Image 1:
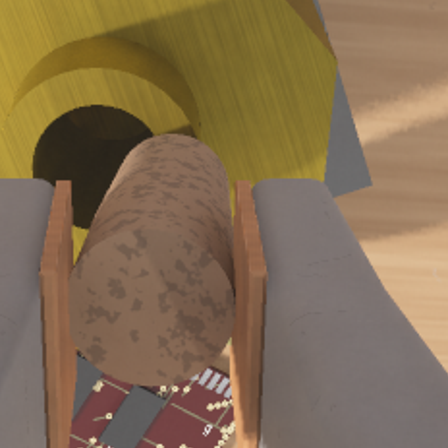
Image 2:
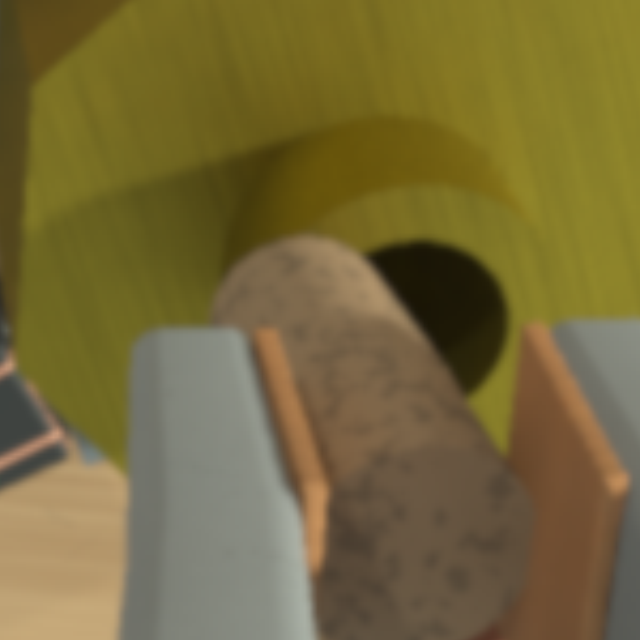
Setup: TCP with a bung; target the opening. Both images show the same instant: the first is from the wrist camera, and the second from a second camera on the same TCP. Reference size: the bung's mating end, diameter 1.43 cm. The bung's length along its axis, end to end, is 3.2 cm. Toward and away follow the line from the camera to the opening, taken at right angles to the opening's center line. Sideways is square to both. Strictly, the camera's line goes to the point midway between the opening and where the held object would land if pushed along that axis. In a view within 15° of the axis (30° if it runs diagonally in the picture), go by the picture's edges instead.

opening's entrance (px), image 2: (407, 333)
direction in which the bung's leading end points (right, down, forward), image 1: [0.08, -0.41, 0.91]
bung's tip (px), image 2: (295, 316)
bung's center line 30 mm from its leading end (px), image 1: (151, 299)
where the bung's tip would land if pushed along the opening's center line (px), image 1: (172, 186)
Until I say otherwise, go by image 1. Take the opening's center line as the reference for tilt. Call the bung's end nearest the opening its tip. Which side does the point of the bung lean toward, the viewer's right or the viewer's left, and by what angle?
The viewer's right, 3°
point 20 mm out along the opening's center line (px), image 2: (470, 468)
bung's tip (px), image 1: (172, 187)
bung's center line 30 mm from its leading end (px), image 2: (405, 536)
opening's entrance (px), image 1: (98, 169)
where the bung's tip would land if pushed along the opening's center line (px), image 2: (294, 313)
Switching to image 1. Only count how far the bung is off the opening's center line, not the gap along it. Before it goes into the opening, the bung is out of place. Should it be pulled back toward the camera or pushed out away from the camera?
Pulled back
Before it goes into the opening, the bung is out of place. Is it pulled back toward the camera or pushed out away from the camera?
Pushed out
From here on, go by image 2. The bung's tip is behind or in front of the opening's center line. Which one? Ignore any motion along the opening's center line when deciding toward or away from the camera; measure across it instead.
in front
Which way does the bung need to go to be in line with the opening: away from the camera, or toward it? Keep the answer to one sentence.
It needs to go away from the camera.
